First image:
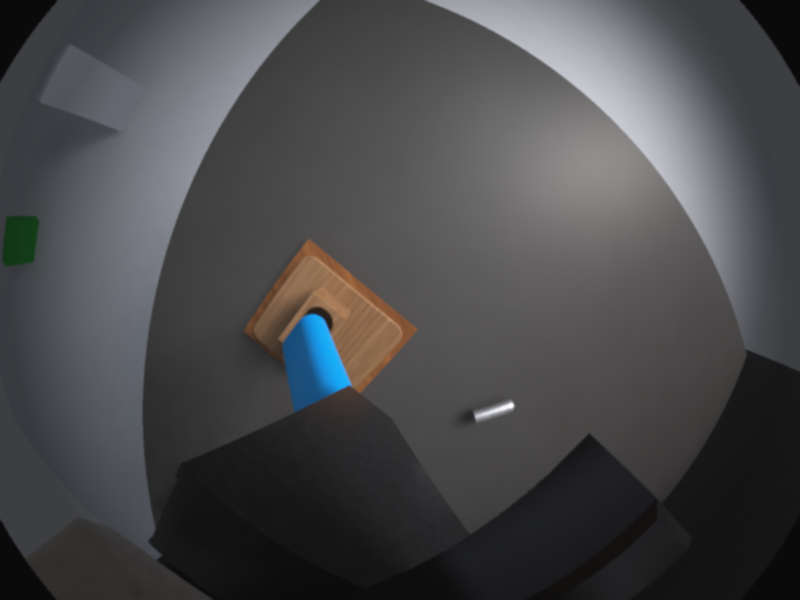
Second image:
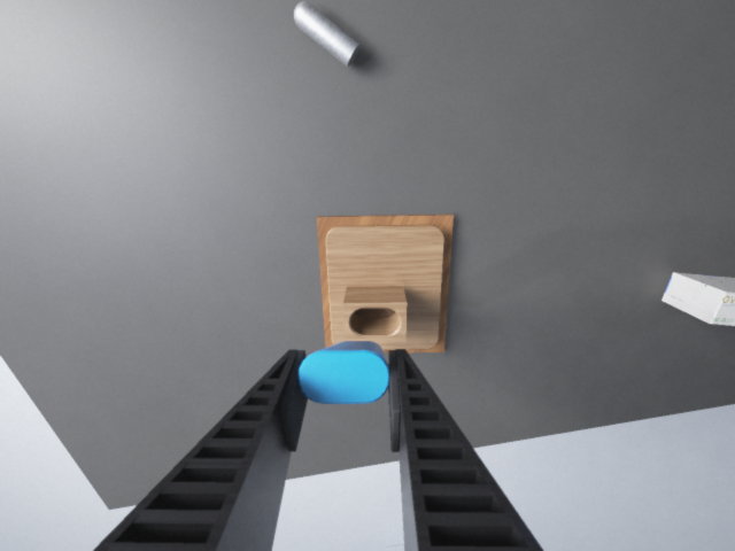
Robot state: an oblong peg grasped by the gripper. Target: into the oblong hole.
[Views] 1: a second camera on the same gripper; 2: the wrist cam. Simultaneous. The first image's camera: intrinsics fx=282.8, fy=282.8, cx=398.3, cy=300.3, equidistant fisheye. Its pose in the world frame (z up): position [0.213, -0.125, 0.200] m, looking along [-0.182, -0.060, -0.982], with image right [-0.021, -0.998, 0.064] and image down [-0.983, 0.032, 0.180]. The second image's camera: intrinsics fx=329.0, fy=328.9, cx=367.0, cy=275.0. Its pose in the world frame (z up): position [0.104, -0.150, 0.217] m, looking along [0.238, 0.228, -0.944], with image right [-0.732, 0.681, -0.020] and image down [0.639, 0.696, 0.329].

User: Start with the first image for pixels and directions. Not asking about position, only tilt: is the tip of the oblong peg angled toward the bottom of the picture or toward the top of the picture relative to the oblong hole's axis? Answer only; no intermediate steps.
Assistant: up
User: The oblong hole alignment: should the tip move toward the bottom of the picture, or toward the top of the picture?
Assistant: down
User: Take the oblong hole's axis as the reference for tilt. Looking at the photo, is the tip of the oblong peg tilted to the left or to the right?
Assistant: To the left.
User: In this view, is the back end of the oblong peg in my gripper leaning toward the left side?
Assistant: No
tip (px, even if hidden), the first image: [304, 336]
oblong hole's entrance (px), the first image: [311, 330]
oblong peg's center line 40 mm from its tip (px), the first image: [321, 396]
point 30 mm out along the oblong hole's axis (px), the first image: [297, 346]
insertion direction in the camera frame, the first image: [-0.06, -0.18, 0.98]
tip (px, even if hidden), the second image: [357, 355]
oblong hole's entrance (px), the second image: [375, 322]
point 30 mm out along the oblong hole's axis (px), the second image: [375, 349]
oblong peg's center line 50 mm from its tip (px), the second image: [350, 367]
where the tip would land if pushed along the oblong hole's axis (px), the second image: [360, 323]
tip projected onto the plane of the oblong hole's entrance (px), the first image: [318, 318]
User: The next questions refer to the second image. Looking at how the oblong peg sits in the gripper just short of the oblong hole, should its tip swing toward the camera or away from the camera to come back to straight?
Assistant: Its tip should swing 28.3° toward the camera.
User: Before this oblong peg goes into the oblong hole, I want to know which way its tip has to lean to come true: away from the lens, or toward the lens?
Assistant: Toward the lens
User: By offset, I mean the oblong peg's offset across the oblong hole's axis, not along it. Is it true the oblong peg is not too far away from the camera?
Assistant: No
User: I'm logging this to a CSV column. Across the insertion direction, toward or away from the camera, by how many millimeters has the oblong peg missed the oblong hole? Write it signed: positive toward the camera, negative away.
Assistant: -1.0
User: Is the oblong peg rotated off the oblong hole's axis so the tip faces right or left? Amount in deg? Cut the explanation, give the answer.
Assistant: right, 1.3°
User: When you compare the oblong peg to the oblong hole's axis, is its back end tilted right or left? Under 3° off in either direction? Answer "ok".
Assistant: ok
